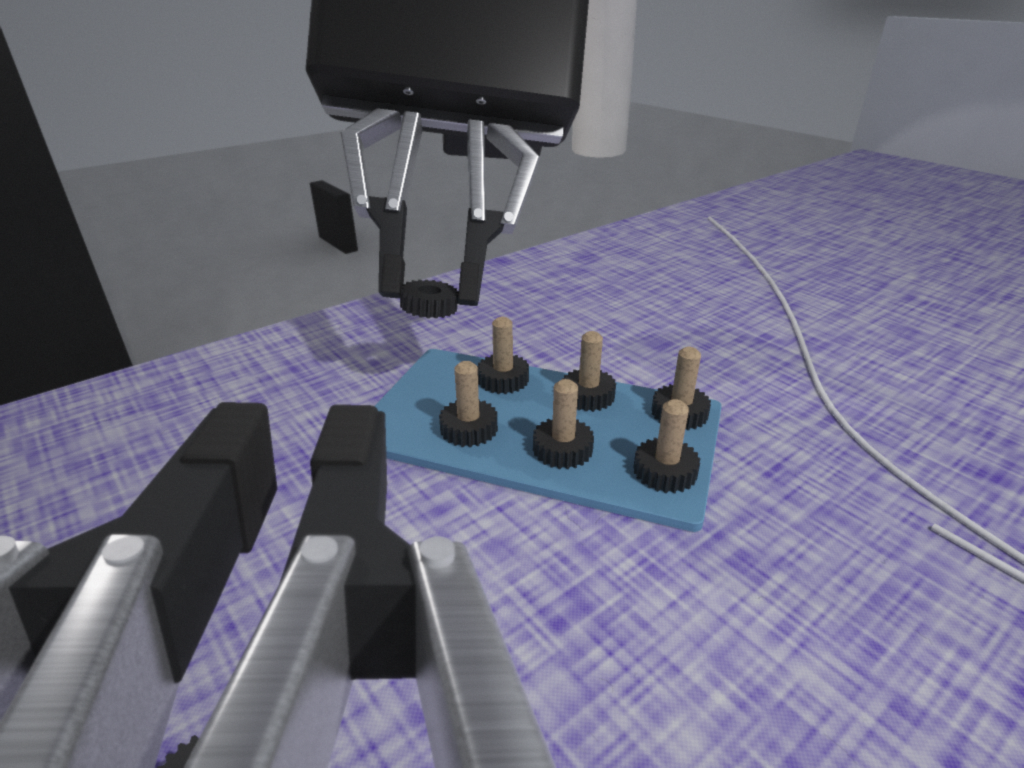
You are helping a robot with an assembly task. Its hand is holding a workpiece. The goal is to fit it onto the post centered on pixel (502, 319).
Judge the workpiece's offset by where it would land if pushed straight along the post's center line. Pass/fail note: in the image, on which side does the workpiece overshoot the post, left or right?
Left
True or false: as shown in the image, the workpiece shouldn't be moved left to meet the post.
True
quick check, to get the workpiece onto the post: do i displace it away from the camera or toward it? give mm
away from the camera, 6.9 mm
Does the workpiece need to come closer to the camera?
No.
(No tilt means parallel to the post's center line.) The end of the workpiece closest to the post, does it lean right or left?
It leans left.
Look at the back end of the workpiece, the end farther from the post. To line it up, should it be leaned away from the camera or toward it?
Toward it
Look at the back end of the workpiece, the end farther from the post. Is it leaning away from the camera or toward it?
Away
